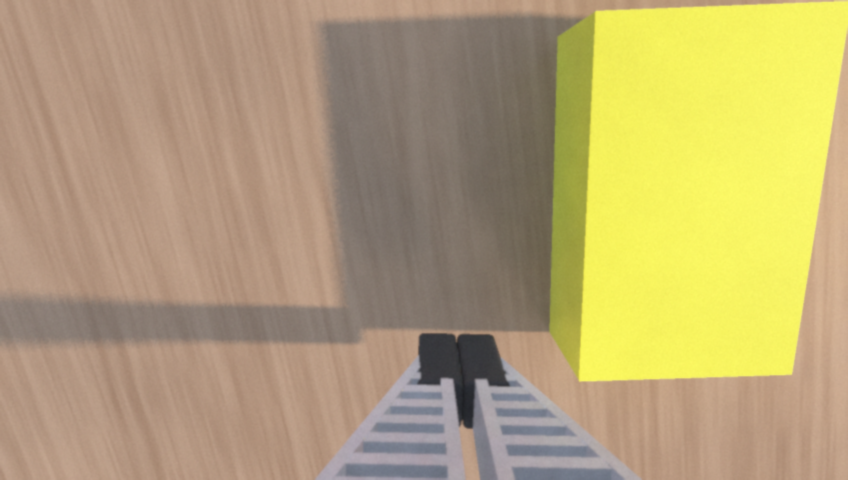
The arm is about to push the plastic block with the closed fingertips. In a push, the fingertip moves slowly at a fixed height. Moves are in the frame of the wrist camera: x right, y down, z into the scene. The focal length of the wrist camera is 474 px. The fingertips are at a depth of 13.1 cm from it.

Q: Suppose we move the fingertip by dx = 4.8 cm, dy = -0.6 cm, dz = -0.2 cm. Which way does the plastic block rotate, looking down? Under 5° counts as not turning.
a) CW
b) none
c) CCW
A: c

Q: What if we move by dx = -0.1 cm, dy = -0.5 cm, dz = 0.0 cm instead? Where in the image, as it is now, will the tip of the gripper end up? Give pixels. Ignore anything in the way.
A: (451, 334)

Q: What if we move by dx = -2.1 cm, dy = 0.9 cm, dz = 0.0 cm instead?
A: (379, 386)
